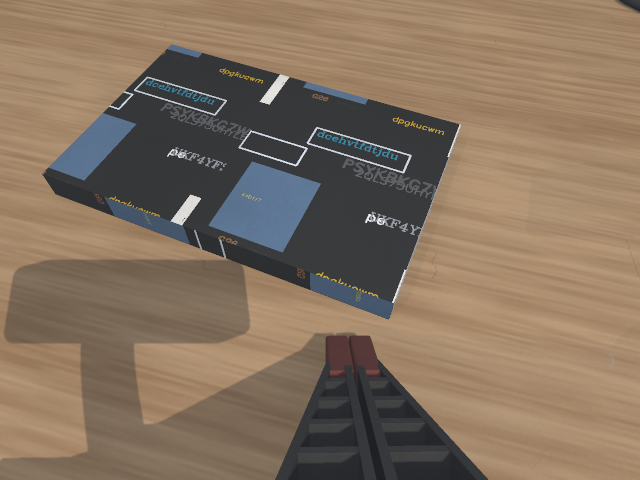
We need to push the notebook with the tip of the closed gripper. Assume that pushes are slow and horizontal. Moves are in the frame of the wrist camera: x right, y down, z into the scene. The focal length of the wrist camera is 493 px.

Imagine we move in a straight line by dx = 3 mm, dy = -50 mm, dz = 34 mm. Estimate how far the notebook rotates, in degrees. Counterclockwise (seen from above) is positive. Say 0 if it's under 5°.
24

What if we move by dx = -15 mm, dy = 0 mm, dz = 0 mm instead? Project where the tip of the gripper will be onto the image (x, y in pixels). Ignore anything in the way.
(296, 357)

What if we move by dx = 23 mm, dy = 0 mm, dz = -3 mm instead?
(426, 359)

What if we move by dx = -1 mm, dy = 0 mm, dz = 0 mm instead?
(345, 357)
